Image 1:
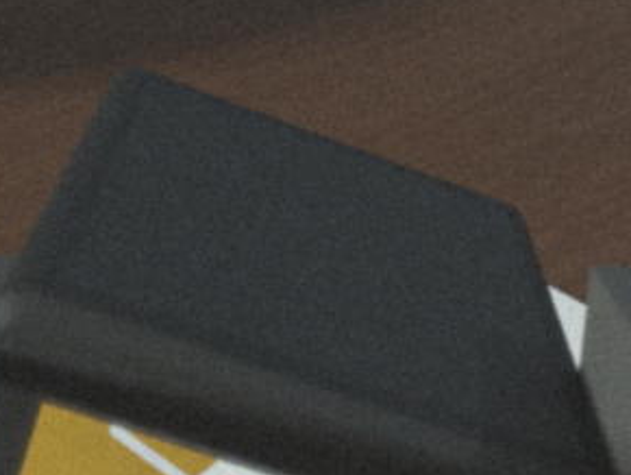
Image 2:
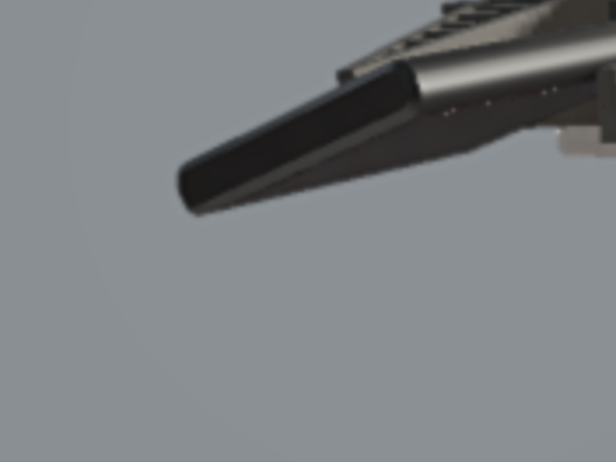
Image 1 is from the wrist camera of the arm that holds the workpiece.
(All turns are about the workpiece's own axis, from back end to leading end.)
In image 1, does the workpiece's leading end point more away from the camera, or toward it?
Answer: Away
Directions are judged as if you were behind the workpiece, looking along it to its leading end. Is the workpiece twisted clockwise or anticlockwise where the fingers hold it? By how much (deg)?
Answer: Clockwise, 19.5°
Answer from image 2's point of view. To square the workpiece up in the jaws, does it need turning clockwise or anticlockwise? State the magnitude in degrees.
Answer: Clockwise, 19.5°
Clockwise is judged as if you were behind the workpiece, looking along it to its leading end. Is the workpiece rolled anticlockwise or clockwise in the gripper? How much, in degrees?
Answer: Clockwise, 19.5°
